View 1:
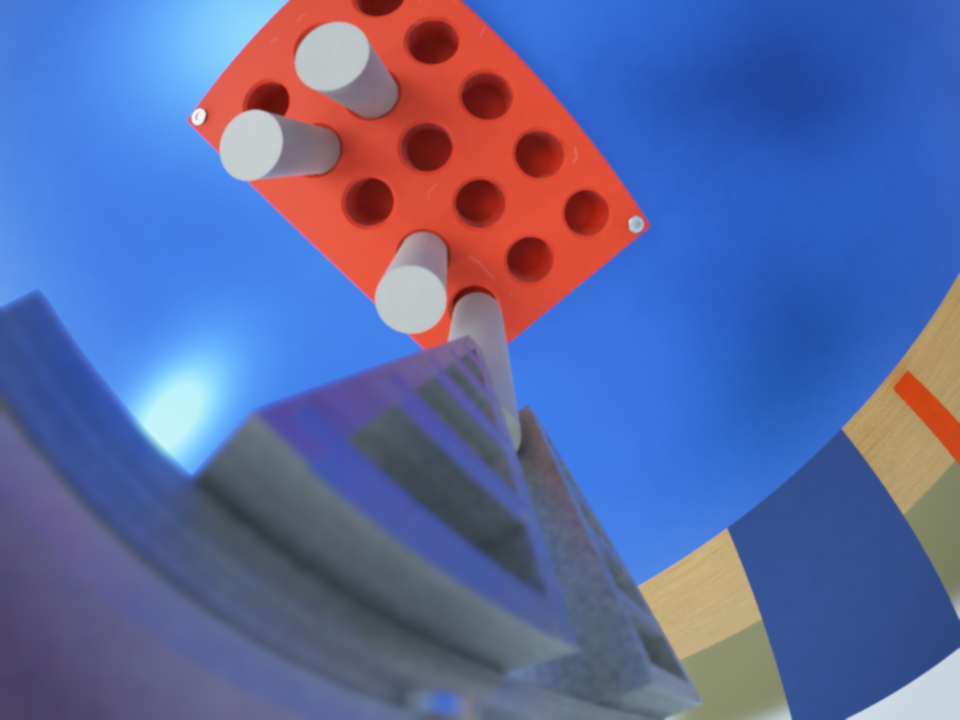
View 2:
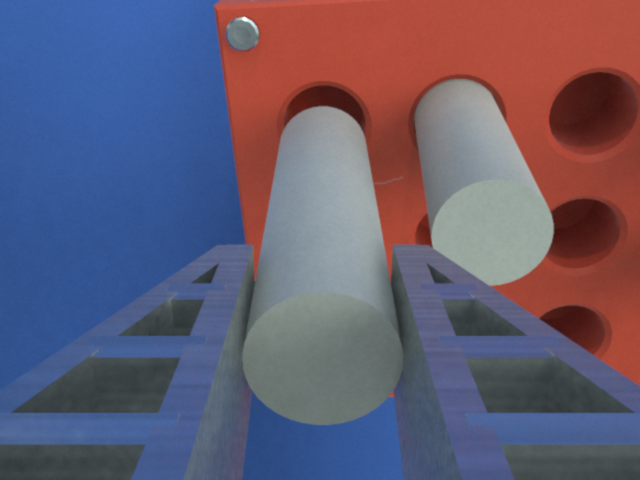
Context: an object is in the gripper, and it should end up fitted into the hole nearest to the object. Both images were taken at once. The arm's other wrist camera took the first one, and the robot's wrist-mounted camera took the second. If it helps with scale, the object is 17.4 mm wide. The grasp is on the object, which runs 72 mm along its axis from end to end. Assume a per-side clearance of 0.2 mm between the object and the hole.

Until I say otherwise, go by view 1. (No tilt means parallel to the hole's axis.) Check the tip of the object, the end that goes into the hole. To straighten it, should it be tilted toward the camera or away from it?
Toward the camera
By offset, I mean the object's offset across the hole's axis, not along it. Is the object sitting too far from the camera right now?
No
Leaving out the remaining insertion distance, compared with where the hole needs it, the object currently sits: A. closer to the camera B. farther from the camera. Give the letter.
A
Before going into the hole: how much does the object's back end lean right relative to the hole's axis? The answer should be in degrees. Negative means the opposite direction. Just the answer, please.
-4
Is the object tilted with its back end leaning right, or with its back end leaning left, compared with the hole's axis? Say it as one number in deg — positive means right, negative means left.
-4
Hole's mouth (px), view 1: (474, 308)
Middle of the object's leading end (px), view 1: (477, 316)
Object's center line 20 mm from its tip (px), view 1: (477, 337)
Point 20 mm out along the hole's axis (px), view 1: (478, 329)
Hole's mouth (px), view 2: (324, 128)
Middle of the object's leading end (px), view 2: (322, 149)
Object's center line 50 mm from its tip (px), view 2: (322, 266)
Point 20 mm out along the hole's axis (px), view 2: (316, 163)
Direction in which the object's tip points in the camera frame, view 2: [0.00, -0.44, 0.90]
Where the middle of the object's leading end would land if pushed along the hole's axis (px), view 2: (326, 132)
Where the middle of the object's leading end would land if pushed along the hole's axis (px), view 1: (475, 306)
